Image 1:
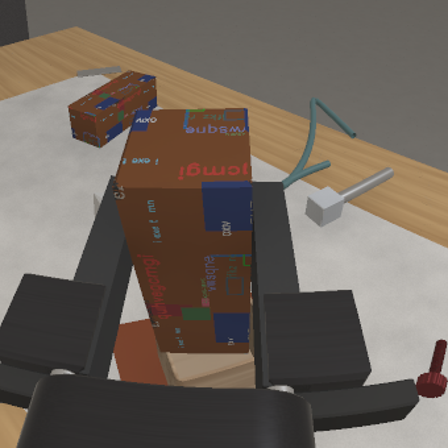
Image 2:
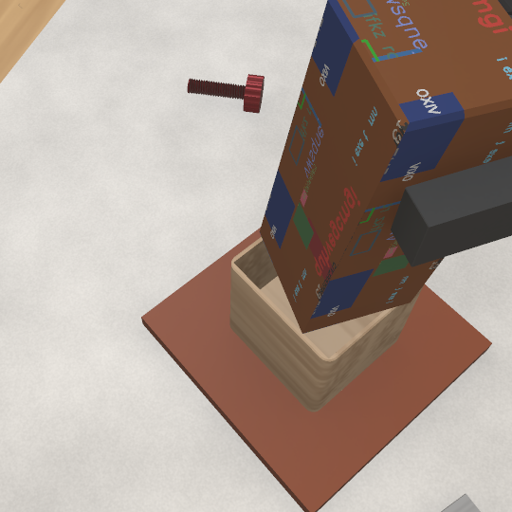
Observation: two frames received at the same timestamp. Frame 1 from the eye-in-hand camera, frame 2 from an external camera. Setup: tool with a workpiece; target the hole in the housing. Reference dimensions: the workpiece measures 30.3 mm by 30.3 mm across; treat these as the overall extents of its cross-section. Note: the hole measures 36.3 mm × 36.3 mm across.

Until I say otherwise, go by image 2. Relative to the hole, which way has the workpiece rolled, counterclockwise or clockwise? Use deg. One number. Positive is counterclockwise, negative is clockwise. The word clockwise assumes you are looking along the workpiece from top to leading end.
-21
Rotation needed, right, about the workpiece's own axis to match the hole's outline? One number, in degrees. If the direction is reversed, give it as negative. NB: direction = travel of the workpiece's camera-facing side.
+21
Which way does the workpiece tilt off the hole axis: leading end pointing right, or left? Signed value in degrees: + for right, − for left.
-6
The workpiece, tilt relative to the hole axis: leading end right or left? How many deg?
6° left
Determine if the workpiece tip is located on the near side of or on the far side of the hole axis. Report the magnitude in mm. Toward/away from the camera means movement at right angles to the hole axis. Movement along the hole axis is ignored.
2.0 mm to the near side
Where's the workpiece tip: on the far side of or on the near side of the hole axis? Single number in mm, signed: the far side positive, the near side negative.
-2.0
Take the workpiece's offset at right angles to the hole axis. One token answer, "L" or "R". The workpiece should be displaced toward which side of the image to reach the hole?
L
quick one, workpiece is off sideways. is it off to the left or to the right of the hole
to the right
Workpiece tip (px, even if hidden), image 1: (206, 319)
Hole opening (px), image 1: (212, 326)
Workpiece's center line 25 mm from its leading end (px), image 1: (201, 283)
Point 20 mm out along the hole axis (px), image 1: (213, 296)
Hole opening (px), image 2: (328, 269)
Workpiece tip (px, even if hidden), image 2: (332, 268)
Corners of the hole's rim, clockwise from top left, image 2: (233, 262), (327, 190), (424, 275), (328, 358)
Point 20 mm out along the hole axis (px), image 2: (337, 230)
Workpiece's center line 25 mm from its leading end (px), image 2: (356, 220)
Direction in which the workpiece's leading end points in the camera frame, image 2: [-0.06, 0.54, 0.84]
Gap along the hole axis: 4.6 mm
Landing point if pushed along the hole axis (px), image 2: (330, 276)
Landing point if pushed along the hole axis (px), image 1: (206, 326)
